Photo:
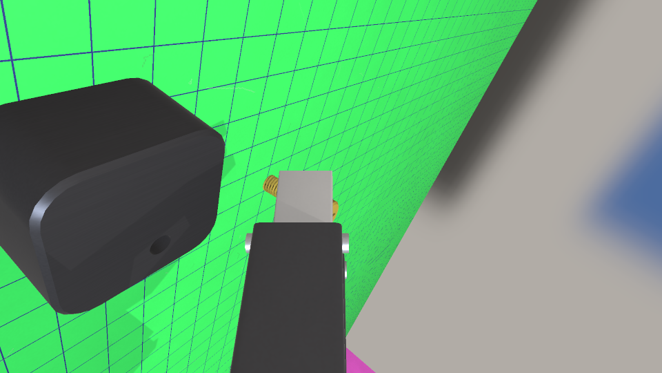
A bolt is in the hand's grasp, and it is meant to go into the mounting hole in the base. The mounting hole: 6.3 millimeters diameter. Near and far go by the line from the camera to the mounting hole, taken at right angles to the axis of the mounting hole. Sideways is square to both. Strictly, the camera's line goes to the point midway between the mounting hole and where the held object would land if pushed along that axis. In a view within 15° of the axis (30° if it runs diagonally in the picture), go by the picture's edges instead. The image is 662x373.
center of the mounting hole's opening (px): (160, 244)
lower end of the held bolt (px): (268, 182)
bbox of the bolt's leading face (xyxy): [262, 174, 273, 190]
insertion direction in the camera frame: [-0.77, -0.54, 0.33]
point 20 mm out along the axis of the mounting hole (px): (211, 292)
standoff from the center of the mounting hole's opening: 1 mm
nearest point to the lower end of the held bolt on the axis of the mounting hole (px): (163, 247)
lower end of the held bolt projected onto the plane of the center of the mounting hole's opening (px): (265, 180)

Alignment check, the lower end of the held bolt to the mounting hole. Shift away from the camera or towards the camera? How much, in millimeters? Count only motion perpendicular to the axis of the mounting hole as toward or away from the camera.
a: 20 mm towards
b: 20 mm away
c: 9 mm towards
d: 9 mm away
a

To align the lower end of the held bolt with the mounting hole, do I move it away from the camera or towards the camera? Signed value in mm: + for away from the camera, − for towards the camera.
-20

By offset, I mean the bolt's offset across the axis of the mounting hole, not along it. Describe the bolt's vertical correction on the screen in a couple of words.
Move it down

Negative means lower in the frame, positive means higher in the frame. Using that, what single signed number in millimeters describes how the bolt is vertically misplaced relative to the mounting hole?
+33 mm
